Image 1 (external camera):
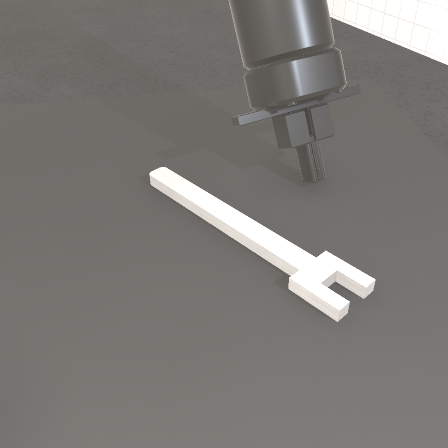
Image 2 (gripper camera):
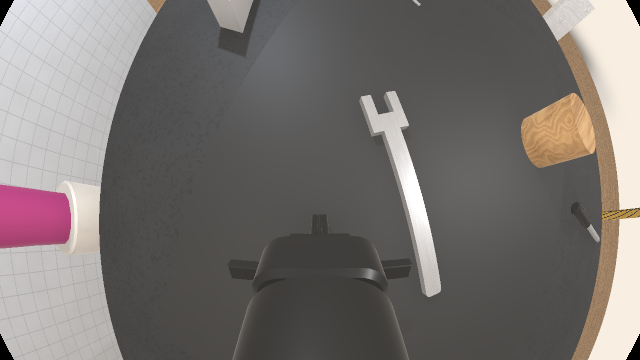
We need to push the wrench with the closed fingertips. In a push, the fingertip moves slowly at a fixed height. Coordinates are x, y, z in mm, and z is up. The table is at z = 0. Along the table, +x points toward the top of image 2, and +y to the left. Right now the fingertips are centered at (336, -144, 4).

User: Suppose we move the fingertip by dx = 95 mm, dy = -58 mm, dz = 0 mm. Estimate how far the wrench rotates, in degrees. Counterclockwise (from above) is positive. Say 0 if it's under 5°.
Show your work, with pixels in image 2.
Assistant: The push goes from (319, 222) to (392, 97).
In image 2, it goes mostly up.
The center of mass is at (408, 184).
The push's line passes left of the center of mass.
Pushing up, left of the center of mass, turns it clockwise.
Answer: -22

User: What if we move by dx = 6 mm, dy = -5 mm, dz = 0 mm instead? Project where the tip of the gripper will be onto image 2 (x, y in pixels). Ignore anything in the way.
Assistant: (326, 214)

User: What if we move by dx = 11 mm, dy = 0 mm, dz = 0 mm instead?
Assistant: (319, 206)

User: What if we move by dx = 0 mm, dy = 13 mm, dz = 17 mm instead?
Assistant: (297, 223)

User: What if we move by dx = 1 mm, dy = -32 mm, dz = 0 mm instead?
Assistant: (367, 220)
